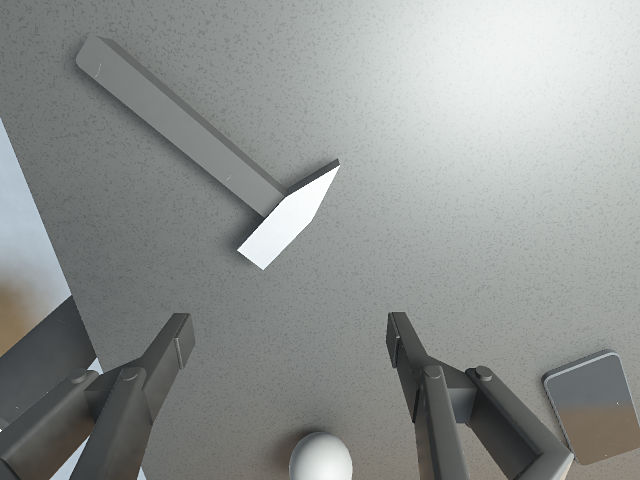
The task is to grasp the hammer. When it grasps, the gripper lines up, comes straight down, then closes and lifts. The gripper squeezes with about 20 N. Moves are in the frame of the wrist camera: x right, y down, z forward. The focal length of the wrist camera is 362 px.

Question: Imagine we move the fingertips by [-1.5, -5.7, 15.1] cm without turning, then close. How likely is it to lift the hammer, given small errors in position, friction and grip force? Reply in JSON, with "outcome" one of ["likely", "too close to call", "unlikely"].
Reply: {"outcome": "too close to call"}

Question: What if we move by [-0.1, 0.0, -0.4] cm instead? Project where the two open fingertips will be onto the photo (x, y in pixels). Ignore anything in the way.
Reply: [188, 330] and [386, 329]

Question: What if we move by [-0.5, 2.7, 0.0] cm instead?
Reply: [179, 397] and [373, 396]

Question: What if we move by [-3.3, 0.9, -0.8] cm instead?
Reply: [97, 357] and [302, 356]

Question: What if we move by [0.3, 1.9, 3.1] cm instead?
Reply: [221, 352] and [380, 351]

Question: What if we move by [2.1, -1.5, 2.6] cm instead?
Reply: [259, 281] and [422, 281]

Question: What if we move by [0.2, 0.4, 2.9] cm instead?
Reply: [220, 320] and [380, 319]

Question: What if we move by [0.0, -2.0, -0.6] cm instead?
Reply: [187, 278] and [389, 278]

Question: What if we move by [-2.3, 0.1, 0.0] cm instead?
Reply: [133, 329] and [326, 328]
